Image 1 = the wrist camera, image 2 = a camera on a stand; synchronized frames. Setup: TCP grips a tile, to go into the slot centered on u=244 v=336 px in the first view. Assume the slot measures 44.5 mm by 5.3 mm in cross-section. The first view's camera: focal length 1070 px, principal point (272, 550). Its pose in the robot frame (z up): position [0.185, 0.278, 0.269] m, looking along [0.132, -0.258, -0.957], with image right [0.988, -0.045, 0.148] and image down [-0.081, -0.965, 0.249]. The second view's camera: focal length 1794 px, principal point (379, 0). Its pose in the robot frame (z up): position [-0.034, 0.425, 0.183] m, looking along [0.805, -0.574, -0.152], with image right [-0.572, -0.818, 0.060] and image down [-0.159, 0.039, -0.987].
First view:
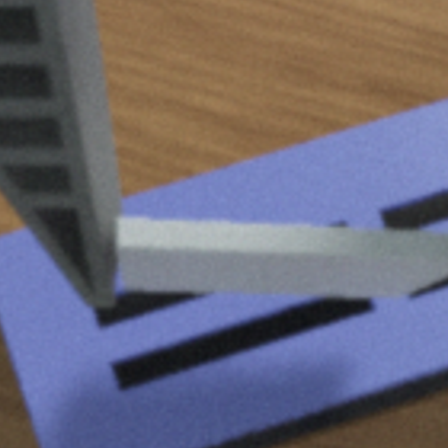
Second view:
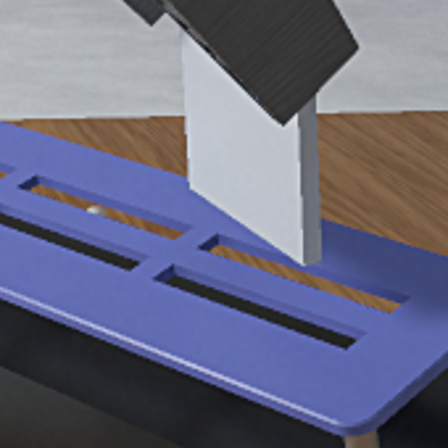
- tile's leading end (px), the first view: (262, 283)
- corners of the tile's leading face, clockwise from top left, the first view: (124, 268), (398, 277), (397, 298), (124, 289)
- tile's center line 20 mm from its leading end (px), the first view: (278, 266)
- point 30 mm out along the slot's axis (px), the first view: (248, 277)
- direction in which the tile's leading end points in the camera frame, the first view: [-0.12, -0.13, 0.98]
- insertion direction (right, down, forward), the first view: [-0.05, 0.07, 1.00]
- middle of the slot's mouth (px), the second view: (299, 271)
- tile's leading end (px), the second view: (251, 223)
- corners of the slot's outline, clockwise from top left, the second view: (195, 248), (216, 233), (411, 297), (390, 313)
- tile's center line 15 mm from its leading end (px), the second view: (247, 136)
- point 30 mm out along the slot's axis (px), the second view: (266, 112)
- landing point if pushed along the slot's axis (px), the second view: (263, 278)
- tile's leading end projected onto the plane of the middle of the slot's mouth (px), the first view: (260, 304)
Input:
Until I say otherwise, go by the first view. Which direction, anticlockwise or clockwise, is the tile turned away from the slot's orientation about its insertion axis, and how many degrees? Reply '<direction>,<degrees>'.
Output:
clockwise,19
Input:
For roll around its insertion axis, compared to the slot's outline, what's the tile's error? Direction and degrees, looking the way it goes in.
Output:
Clockwise 19°
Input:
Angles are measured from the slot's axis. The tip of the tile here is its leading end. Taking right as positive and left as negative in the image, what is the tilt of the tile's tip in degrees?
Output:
-5°
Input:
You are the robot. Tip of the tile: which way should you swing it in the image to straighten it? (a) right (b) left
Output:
a
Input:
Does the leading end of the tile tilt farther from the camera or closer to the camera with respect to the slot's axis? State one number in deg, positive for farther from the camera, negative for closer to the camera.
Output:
11
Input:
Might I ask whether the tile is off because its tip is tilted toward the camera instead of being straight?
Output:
No
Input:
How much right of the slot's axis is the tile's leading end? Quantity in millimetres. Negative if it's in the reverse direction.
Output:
2
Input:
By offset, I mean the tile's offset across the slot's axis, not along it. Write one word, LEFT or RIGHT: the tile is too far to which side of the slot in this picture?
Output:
RIGHT
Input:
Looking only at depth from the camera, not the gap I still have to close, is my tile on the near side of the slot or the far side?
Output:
It's on the far side.
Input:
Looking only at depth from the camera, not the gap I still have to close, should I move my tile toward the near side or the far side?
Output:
Toward the near side.
